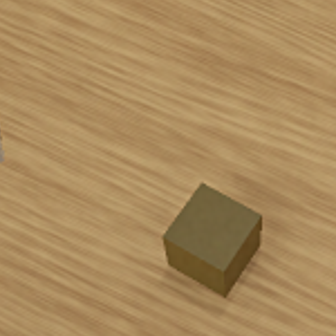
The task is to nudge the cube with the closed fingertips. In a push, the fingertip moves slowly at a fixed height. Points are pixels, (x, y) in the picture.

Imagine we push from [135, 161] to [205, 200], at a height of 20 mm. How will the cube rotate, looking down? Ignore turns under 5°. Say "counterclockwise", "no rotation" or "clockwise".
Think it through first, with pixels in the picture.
In the picture, it goes mostly right.
The center of mass is at [213, 240]. Projected to the push's height, it's at [213, 235].
The push's line passes above the center of mass.
Pushing right, above the center of mass, turns it clockwise.
Answer: clockwise
